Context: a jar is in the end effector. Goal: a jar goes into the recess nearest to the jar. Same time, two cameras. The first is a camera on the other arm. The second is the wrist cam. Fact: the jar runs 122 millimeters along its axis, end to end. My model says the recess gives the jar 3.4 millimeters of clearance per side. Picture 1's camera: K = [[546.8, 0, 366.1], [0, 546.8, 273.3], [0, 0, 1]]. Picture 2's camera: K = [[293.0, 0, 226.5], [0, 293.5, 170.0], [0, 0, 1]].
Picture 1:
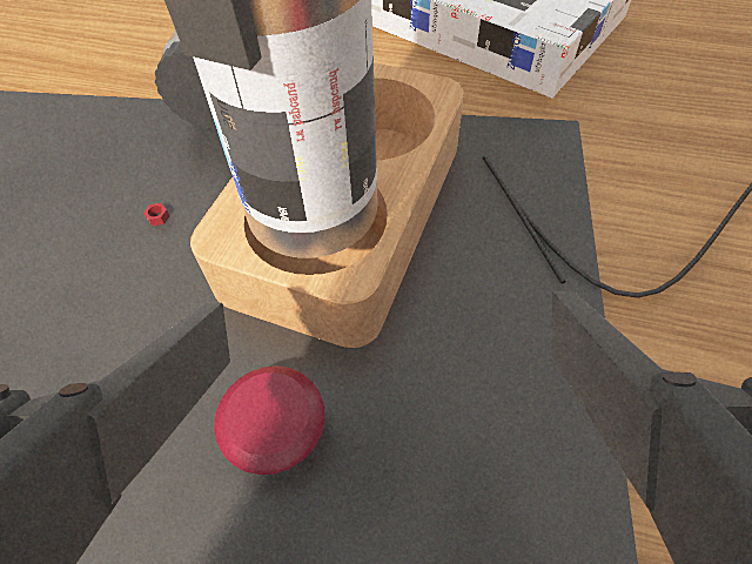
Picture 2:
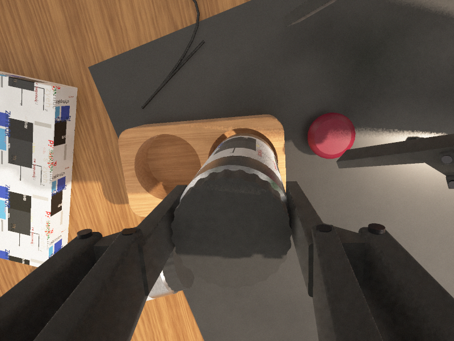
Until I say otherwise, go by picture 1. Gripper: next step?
It's lined up and straight, so guide it straight in.
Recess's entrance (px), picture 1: (315, 215)
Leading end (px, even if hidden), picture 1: (312, 209)
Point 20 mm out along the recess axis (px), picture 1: (309, 180)
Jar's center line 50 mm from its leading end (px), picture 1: (294, 102)
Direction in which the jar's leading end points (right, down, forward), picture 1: [0.04, 0.57, 0.82]
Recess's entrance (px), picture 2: (242, 163)
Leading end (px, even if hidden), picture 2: (243, 164)
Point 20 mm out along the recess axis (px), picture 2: (241, 169)
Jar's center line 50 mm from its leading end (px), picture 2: (240, 182)
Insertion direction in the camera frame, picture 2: [0.09, -0.25, 0.96]
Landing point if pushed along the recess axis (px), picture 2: (244, 163)
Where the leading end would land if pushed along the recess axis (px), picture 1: (314, 218)
